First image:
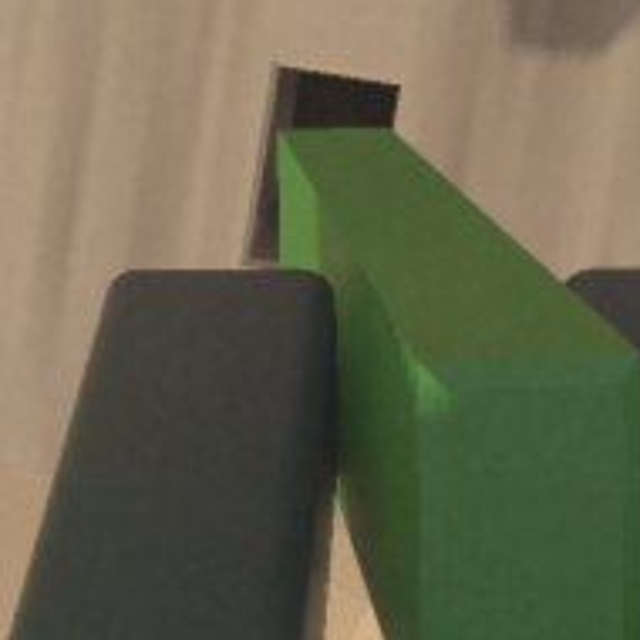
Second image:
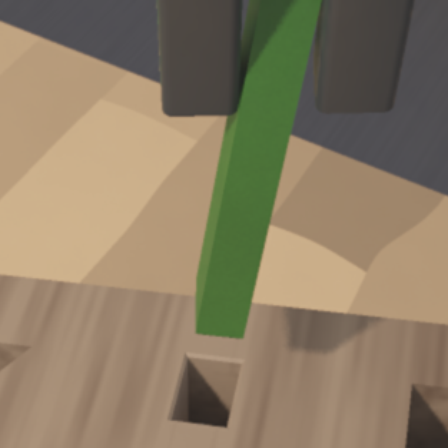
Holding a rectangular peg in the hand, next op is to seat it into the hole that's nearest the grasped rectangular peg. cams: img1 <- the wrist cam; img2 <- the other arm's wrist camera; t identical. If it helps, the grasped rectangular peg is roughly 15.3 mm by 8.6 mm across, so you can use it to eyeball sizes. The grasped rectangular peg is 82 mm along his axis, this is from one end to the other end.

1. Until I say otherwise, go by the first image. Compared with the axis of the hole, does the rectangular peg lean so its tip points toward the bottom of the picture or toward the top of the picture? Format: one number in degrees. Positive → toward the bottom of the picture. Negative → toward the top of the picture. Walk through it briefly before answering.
Tip at (334, 225)
50 mm back along its center line: (421, 371)
If it were straight, that would be at (283, 410)
The difference has a component of 36.9 px toward the top of the picture
At about 18.4 px/mm, that's 36.9 / 18.4 = 2.0 mm
Its rear end leans asin(2.0 / 50) = 2° that way, so its tip points toward the bottom of the picture
So: 2

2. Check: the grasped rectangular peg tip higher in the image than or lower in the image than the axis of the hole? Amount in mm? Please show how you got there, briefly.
Tip at (334, 225), hole at (324, 173)
Gap along the axis ≈ 21.1 mm
Pushed straight in, it lands at (347, 178)
Its miss has a component of 4.9 px toward the bottom of the picture
Scale that way ≈ 11.3 px/mm
Offset = 4.9 / 11.3 = 0.4 mm
So: Lower, 0.4 mm

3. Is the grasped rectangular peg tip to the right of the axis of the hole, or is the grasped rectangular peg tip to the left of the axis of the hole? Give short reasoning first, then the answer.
Tip at (334, 225), hole at (324, 173)
Gap along the axis ≈ 21.1 mm
Pushed straight in, it lands at (347, 178)
Its miss has a component of 23.2 px to the right
Scale that way ≈ 11.43 px/mm
Offset = 23.2 / 11.43 = 2.0 mm
So: Right

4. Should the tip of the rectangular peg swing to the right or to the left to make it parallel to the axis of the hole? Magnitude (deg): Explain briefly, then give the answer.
Tip at (334, 225)
50 mm back along its center line: (421, 371)
If it were straight, that would be at (283, 410)
The difference has a component of 137.3 px to the right
At about 18.83 px/mm, that's 137.3 / 18.83 = 7.3 mm
Its rear end leans asin(7.3 / 50) = 8° that way, so its tip points to the left
So: Right, 8°

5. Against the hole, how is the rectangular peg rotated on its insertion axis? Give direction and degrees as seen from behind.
Anticlockwise 10°

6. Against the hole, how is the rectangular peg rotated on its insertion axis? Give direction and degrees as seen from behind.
Anticlockwise 10°
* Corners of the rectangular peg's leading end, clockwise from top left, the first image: (289, 140), (376, 138), (378, 309), (291, 312)
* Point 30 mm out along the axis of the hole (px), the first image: (299, 243)
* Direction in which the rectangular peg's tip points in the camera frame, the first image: [-0.13, -0.06, 0.99]
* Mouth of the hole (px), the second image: (206, 389)
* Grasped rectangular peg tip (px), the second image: (218, 312)
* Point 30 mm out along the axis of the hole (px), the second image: (207, 274)
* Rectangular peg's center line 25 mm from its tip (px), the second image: (241, 203)
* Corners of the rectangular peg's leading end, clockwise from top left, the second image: (200, 286), (236, 290), (237, 338), (199, 334)
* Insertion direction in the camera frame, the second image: [0.10, 0.70, 0.71]
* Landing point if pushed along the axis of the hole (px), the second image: (217, 391)

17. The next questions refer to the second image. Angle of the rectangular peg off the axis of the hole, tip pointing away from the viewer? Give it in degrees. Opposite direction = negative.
-2
